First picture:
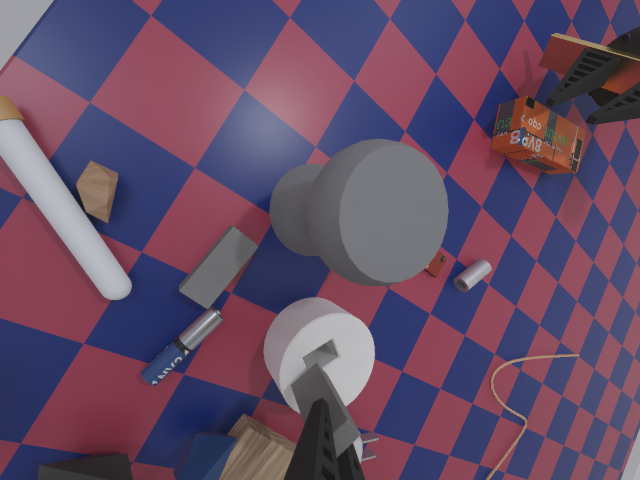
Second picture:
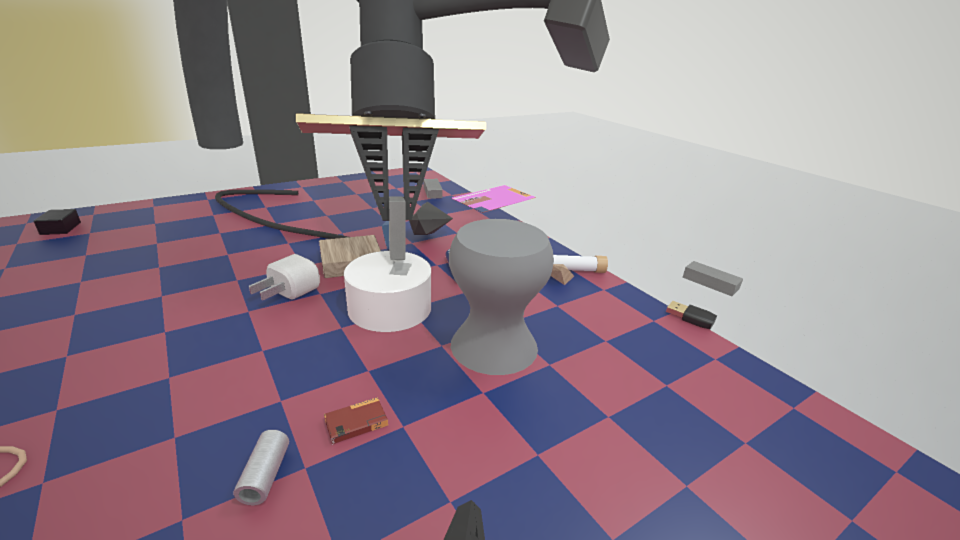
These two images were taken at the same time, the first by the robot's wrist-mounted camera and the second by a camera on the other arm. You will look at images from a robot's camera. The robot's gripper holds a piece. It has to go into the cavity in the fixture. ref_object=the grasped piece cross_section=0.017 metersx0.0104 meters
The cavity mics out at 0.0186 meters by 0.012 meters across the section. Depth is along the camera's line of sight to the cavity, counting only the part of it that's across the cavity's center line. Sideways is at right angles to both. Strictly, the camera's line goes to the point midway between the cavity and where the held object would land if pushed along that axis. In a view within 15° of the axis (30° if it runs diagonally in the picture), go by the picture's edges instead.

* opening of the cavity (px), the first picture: (321,357)
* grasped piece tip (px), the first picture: (309,379)
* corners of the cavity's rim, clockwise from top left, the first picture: (302,358), (332,339), (339,357), (310,376)
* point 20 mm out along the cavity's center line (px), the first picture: (339,377)
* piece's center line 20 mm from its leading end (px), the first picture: (321,406)
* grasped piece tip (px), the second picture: (397,256)
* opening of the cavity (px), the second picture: (400,267)
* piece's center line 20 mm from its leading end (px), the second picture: (397,228)
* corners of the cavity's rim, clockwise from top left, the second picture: (394,261), (411,262), (406,275), (388,273)
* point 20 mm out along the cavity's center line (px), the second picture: (399,241)
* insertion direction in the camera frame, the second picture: [-0.05, 0.88, 0.48]
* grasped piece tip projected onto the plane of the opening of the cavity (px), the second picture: (397,260)
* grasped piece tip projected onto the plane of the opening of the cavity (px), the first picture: (306,376)

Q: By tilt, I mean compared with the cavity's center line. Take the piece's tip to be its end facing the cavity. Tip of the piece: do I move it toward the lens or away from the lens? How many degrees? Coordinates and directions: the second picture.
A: Away from the lens, 8.2°

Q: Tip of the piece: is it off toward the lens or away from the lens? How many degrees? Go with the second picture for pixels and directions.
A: Toward the lens, 8.2°

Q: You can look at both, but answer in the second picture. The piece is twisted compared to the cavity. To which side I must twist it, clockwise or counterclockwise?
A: Clockwise

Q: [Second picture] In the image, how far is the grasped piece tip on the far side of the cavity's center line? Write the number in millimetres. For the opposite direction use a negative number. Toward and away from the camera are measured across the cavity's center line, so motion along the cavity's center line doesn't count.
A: +11.8

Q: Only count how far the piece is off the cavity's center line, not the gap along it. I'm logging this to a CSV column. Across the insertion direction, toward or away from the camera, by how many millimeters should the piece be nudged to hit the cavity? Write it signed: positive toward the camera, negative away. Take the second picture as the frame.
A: 11.8

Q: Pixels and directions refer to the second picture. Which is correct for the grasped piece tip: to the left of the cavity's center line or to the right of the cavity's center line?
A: left

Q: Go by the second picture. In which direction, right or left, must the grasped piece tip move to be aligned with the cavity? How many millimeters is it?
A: 1.8 mm right
